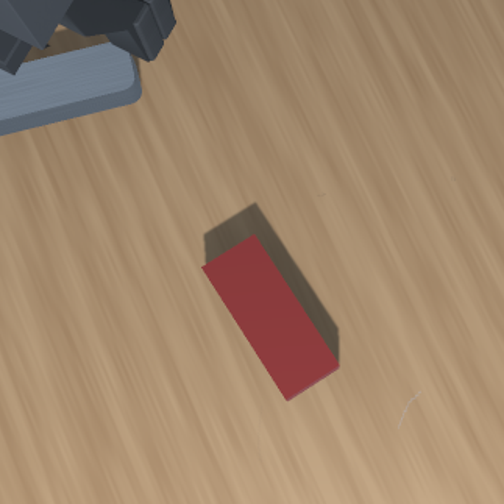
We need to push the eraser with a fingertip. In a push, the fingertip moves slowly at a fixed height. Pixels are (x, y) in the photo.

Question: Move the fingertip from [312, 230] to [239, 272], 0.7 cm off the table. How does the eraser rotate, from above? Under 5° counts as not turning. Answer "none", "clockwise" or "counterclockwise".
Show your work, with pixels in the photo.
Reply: In the photo, it goes mostly left.
The center of mass is at [271, 318].
The push's line passes above the center of mass.
Pushing left, above the center of mass, turns it counterclockwise.
Answer: counterclockwise
